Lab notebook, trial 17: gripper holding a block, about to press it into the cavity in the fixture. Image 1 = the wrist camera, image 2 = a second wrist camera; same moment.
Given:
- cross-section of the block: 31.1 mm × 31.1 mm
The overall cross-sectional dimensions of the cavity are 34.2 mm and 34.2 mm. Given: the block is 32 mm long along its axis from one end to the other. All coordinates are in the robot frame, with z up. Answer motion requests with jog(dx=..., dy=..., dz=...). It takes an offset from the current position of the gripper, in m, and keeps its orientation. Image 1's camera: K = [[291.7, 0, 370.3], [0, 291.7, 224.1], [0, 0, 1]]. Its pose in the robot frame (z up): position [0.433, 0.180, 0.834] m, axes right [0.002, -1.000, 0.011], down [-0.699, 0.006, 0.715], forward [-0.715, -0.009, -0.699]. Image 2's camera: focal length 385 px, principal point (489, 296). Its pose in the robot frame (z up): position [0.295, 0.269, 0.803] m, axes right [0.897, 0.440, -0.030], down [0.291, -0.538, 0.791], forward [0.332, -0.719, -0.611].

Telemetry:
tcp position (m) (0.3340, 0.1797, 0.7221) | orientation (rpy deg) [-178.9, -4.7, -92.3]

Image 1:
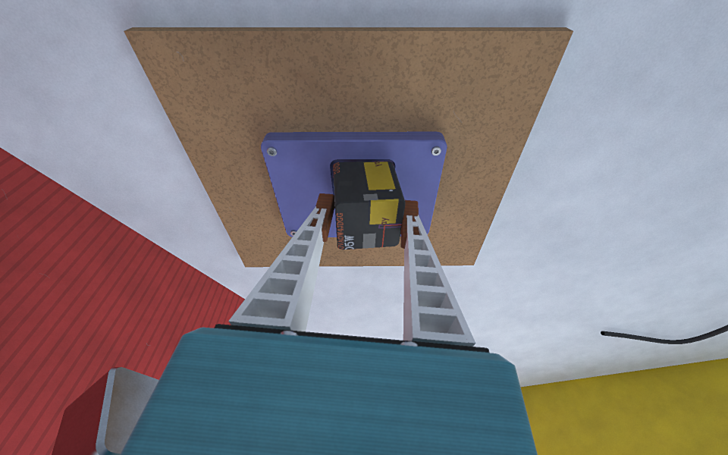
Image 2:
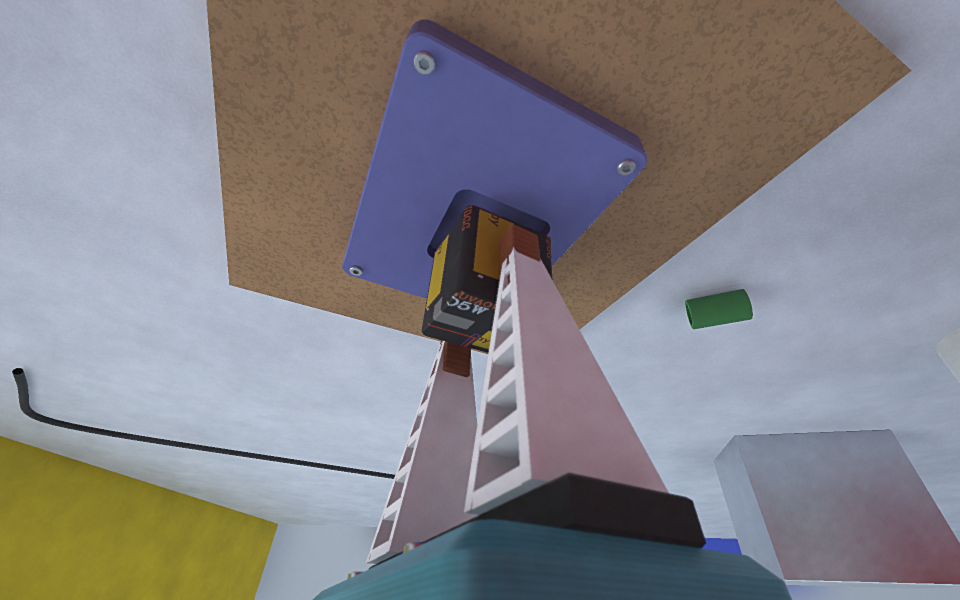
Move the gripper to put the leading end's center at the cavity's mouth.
jog(dx=-0.0017, dy=-0.0001, dz=-0.0021)

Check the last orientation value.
[-178.9, -4.7, -92.3]
